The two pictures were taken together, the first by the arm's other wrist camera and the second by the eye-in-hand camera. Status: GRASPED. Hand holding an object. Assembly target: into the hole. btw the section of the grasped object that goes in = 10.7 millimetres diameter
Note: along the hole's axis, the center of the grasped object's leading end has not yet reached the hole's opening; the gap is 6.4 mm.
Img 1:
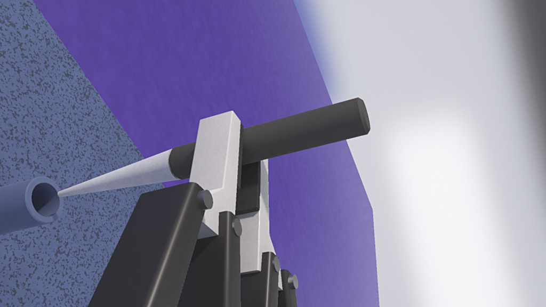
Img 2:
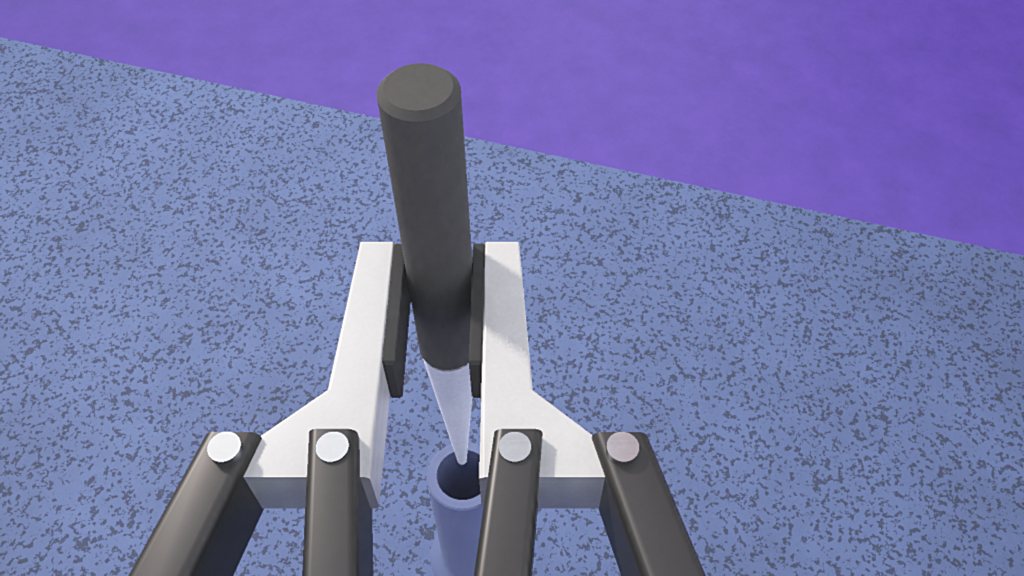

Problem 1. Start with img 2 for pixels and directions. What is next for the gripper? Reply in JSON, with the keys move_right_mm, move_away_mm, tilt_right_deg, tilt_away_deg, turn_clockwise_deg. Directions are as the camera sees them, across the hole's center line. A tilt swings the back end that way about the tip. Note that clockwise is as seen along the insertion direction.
{"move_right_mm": -0.1, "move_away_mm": -0.8, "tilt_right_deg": 0, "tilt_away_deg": 0, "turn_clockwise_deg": 0}
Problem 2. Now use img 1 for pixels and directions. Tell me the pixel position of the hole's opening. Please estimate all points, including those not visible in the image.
[46, 199]
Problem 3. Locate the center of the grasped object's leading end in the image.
[59, 194]
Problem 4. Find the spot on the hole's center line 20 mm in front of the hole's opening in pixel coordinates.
[88, 188]
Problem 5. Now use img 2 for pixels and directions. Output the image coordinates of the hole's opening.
[463, 474]
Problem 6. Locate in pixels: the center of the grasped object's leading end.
[462, 460]
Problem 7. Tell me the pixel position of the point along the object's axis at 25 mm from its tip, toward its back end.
[456, 410]
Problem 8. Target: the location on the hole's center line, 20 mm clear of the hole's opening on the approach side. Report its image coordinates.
[459, 437]
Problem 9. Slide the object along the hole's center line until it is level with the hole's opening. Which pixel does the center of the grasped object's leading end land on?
[463, 471]
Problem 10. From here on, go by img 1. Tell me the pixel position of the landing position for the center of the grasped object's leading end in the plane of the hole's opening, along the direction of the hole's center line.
[46, 197]
